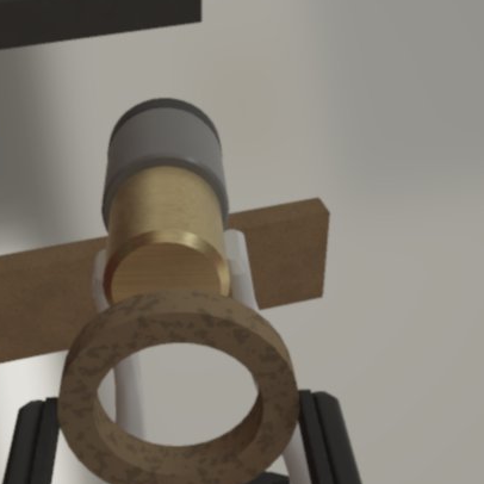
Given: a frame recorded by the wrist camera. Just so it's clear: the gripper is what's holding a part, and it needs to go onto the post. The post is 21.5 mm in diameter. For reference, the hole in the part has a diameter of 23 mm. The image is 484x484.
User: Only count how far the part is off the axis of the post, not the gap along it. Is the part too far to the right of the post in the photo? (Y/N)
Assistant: Y
